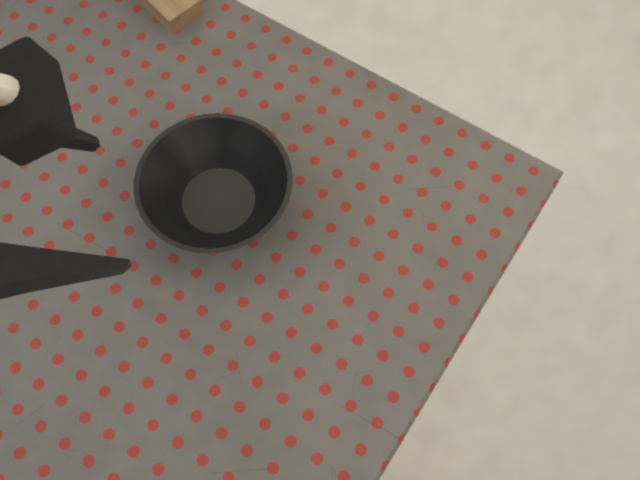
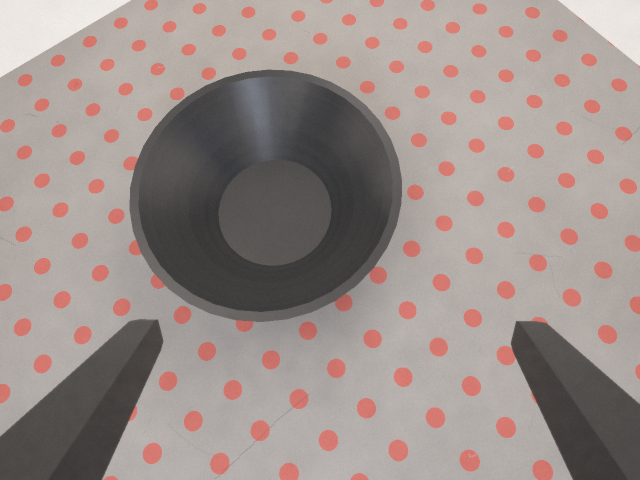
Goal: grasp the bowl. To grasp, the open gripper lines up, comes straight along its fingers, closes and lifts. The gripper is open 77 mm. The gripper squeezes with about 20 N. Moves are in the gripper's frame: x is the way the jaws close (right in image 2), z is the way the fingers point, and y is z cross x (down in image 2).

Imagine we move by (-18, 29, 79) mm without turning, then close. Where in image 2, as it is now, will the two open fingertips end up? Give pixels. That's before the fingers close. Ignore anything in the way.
(199, 261) and (385, 261)

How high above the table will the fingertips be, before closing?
10 mm

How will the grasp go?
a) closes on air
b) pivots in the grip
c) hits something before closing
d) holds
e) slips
c

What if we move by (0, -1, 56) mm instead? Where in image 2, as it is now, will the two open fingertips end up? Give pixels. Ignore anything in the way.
(219, 219) and (451, 218)

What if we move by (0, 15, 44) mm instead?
(217, 278) and (453, 279)

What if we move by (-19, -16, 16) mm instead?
(94, 234) and (419, 234)
